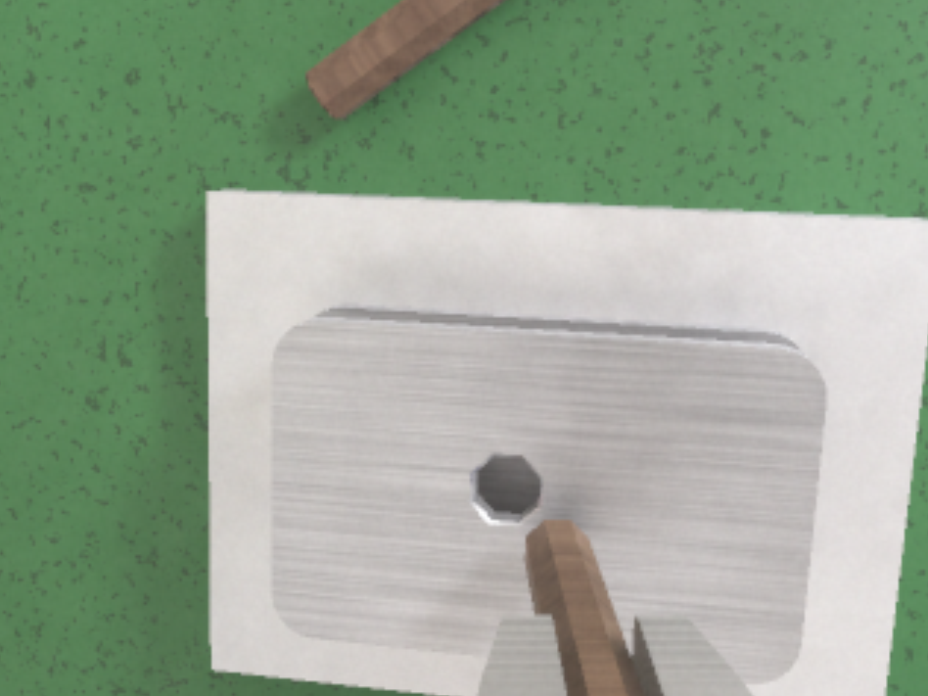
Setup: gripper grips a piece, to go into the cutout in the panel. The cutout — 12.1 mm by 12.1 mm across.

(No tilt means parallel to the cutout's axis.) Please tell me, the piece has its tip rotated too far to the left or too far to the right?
Too far to the left.

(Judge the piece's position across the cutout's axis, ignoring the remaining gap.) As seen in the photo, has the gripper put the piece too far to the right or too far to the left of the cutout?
It has put it too far to the right.

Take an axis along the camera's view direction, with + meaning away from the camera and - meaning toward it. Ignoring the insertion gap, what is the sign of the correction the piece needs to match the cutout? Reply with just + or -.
-

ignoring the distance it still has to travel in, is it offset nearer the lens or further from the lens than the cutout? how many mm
further from the lens, 5 mm

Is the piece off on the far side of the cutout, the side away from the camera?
Yes
